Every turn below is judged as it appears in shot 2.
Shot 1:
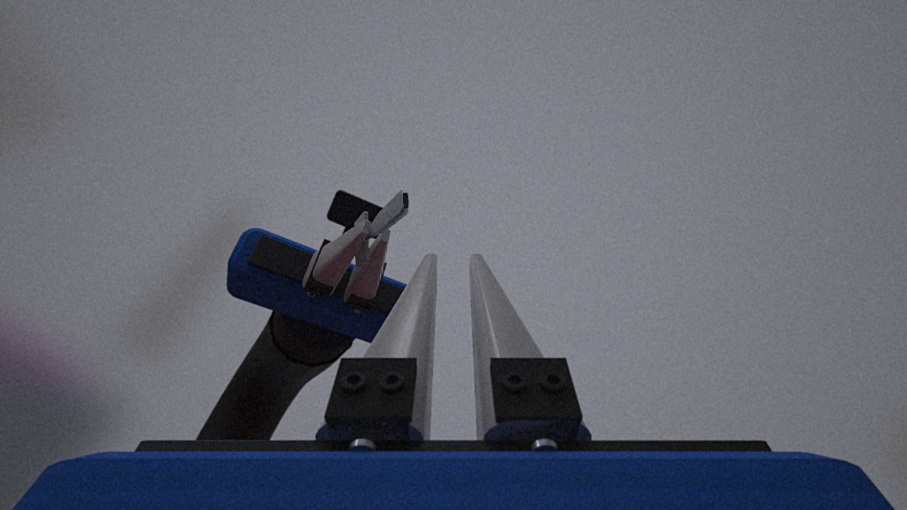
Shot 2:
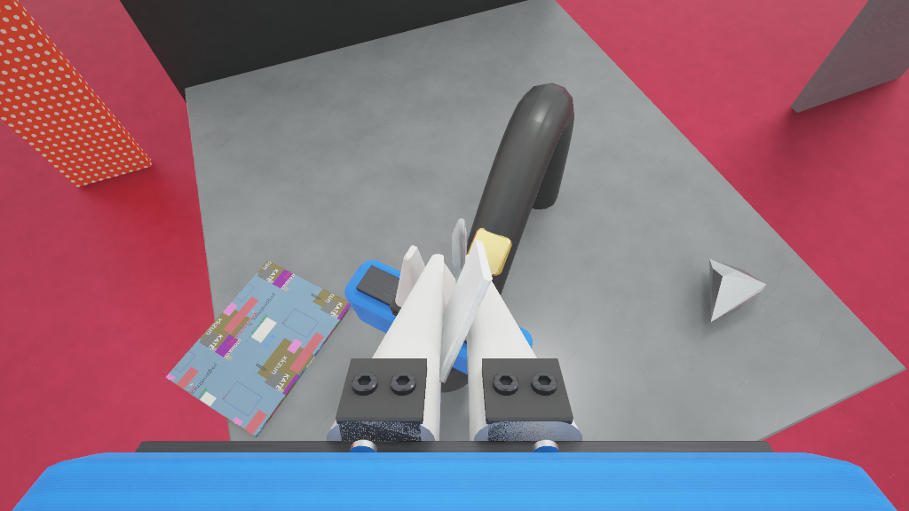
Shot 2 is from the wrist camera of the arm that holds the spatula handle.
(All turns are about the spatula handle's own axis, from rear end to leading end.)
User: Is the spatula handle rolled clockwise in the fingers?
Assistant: yes
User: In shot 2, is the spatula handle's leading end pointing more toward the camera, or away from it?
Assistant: away
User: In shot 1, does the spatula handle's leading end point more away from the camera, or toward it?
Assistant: toward
